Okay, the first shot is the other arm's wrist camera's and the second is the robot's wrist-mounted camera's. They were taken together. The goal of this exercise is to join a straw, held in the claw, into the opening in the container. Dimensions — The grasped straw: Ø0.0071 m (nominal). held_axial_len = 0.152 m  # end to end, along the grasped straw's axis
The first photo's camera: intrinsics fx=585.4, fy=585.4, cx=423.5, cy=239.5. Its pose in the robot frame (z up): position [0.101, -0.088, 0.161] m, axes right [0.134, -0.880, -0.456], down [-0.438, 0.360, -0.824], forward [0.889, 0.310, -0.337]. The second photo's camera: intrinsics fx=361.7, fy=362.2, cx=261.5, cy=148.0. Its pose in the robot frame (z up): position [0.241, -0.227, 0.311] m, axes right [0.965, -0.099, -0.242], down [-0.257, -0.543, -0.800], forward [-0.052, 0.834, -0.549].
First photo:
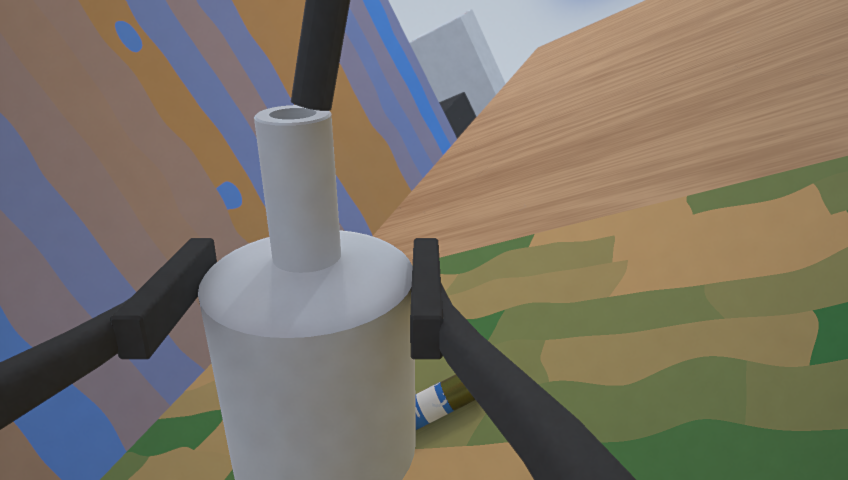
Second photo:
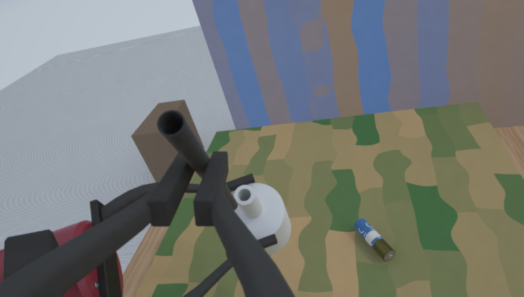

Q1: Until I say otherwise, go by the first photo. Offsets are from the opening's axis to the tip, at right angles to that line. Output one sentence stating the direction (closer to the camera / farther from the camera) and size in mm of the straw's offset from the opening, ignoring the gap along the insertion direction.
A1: The straw is 10.1 mm closer to the camera.
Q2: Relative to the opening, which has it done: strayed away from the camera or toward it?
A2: toward
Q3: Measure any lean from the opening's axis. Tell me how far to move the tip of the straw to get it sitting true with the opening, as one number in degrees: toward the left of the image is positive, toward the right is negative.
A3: -14°
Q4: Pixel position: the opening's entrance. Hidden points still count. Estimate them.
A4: (292, 113)
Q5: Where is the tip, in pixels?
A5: (311, 105)
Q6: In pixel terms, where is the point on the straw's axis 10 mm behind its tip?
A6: (320, 46)
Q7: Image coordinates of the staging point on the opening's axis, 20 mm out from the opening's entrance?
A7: (281, 1)
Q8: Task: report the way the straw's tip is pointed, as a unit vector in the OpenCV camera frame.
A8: [-0.23, 0.90, 0.37]
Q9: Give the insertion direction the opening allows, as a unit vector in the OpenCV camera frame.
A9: [0.00, 0.90, 0.44]
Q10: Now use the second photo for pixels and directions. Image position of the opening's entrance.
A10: (244, 194)
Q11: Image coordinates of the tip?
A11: (232, 205)
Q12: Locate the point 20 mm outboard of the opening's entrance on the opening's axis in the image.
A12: (237, 183)
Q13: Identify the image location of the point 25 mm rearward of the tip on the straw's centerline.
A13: (228, 199)
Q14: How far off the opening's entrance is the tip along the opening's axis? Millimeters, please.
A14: 3.7 mm
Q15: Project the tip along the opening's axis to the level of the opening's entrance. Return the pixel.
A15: (234, 207)
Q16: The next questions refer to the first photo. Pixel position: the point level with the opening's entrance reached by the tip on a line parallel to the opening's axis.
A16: (313, 126)
